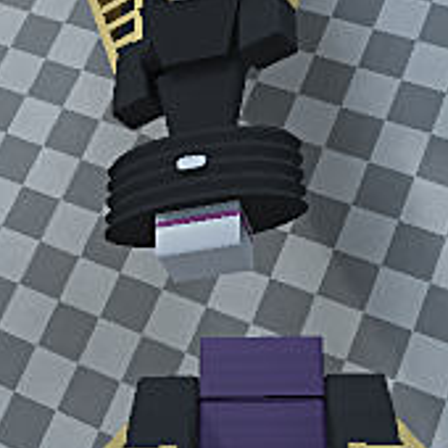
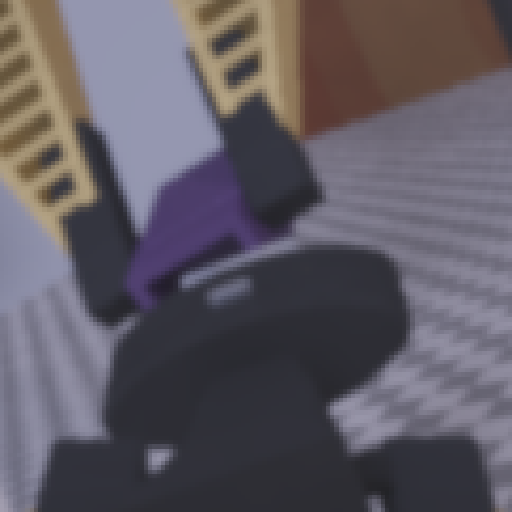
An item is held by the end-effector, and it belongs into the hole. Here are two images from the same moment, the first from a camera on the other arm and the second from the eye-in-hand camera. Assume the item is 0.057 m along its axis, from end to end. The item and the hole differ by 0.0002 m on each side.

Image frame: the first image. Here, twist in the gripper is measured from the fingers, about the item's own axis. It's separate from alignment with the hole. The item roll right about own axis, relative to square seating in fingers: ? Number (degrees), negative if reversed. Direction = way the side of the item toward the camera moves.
21

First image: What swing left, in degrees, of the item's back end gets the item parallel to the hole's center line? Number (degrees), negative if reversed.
-2

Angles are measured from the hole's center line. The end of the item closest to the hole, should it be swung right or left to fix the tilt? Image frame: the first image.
It should be swung left.

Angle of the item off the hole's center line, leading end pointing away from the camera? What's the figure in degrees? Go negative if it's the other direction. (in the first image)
-3

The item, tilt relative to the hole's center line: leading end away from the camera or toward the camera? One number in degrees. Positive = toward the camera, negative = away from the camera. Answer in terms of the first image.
3

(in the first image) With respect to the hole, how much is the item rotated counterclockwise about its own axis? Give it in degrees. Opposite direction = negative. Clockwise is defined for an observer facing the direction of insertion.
-12

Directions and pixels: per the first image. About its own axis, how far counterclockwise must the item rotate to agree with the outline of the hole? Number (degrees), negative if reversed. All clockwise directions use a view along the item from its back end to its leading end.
12

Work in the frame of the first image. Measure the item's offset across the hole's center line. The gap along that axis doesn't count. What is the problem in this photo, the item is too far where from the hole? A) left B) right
A

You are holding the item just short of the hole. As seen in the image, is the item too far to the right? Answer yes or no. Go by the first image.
No
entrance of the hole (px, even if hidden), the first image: [261, 352]
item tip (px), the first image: [205, 264]
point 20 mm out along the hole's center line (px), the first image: [260, 245]
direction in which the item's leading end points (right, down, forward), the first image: [0.06, 0.83, -0.56]
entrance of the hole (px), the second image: [208, 287]
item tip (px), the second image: [252, 289]
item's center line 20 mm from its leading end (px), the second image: [254, 361]
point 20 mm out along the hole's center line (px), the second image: [196, 350]
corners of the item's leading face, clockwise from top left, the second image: [186, 276], [290, 237], [317, 302], [215, 339]
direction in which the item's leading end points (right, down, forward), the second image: [-0.01, -0.34, 0.94]
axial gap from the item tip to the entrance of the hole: 16 mm
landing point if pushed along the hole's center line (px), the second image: [257, 244]
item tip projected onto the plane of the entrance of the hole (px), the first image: [203, 349]

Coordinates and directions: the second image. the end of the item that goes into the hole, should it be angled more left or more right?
right

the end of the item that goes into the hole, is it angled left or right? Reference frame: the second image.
left

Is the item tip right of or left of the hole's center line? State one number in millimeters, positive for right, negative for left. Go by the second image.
6

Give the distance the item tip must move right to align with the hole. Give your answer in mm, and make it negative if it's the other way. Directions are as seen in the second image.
-6
